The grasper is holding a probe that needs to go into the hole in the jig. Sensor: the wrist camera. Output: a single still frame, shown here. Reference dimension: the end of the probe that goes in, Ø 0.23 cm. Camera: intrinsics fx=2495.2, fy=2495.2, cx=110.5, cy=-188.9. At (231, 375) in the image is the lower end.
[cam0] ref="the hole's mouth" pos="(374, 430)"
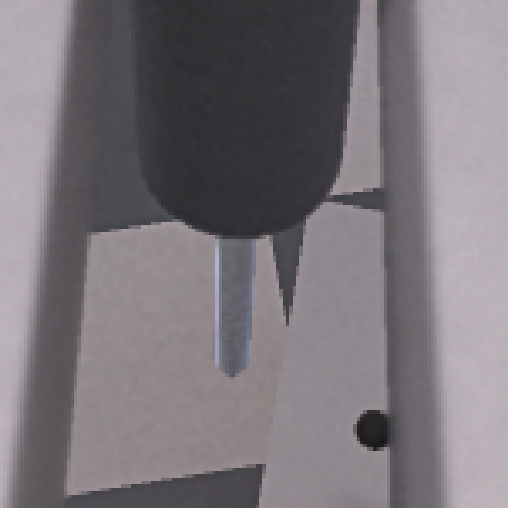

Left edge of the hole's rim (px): (354, 430)
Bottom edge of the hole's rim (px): (375, 450)
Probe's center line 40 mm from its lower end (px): (241, 88)
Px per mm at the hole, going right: 15.5
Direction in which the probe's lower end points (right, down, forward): [0.03, 0.54, 0.84]
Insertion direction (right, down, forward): [0.03, 0.43, 0.90]
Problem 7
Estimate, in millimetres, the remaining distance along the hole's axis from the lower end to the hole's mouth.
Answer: Unclear when looking along the axis: about 0 to 15 mm. A side view would settle it.
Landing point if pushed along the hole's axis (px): (230, 397)
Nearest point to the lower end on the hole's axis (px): (381, 409)
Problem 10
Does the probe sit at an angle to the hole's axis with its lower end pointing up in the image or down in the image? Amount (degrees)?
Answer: Down, 8°
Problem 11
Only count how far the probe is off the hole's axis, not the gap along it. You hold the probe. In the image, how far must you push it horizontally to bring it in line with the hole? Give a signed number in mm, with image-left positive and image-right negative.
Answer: -9.3 mm
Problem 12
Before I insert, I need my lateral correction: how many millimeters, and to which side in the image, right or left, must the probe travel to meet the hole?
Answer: 9.3 mm, right
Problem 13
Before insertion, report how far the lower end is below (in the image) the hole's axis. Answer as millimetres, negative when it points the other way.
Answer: -2.1
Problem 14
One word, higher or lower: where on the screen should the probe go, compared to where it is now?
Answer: lower
